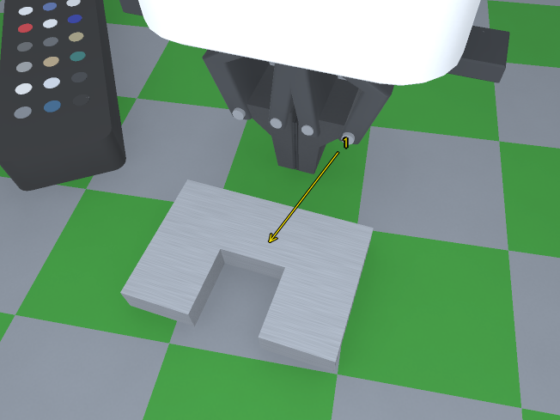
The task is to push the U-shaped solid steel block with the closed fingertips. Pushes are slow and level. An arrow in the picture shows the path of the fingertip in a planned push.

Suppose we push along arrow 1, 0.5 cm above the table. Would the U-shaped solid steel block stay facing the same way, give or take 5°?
Yes

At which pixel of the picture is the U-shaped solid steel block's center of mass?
(255, 260)

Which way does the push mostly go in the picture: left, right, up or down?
down
